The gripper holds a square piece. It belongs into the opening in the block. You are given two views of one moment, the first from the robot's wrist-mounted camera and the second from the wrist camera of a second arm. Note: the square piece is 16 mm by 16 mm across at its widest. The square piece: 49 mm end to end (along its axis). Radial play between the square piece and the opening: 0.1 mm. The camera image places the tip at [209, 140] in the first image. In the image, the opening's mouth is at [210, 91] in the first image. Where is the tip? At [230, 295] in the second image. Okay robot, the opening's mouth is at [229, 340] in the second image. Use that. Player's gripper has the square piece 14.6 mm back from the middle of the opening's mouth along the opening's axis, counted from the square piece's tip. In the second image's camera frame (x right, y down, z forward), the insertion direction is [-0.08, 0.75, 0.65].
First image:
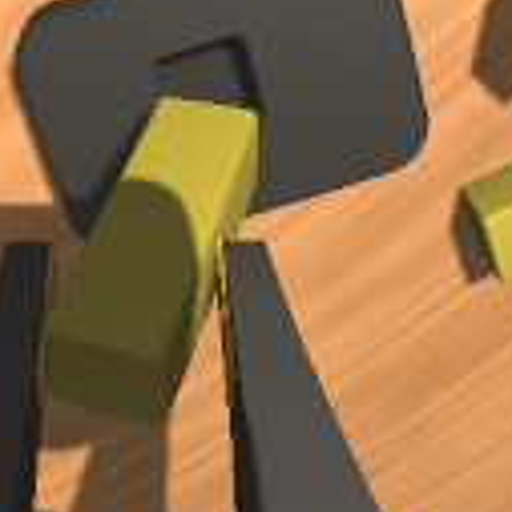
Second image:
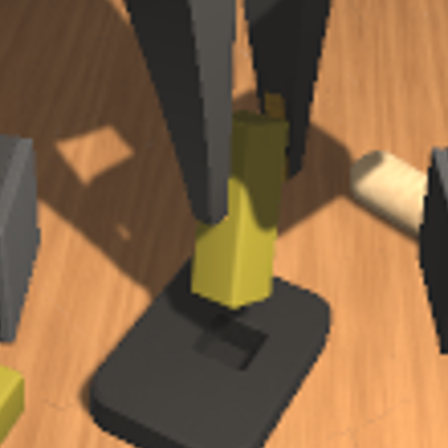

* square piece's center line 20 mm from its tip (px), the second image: [237, 223]
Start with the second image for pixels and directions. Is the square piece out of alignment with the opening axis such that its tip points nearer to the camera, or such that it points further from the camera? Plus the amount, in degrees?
nearer, 26.4°
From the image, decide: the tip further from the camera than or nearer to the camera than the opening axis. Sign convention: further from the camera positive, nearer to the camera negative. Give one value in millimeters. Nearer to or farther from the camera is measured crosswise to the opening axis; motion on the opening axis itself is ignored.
2.9
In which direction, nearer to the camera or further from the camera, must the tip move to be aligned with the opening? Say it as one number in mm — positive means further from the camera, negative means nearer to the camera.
-2.9
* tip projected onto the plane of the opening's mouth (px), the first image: [202, 108]
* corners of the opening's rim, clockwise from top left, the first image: [150, 62], [242, 34], [267, 120], [177, 147]
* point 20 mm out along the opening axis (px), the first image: [220, 135]
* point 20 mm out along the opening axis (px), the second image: [237, 289]
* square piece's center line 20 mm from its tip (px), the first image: [172, 227]
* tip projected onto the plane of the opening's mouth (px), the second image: [225, 332]
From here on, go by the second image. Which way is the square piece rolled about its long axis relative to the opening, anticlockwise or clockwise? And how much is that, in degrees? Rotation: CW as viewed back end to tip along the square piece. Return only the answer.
clockwise, 16.7°
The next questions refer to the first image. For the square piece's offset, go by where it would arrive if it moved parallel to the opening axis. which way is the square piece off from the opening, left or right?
left
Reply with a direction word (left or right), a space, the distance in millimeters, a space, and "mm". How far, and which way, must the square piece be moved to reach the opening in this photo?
right 1.9 mm
